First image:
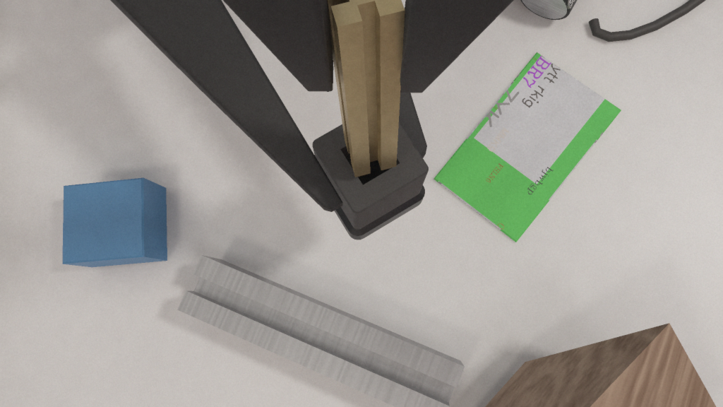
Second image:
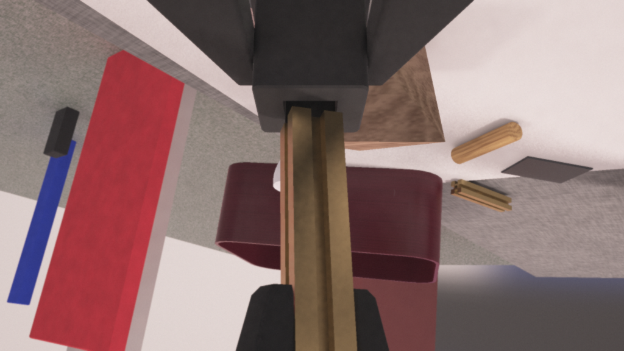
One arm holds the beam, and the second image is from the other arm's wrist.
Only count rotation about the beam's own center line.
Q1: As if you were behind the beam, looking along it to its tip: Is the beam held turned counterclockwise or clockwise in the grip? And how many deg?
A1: Counterclockwise, 15.9 degrees

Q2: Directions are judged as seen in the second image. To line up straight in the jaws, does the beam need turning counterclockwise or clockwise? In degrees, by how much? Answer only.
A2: Clockwise, 15.9 degrees

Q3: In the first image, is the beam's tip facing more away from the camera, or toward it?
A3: Away
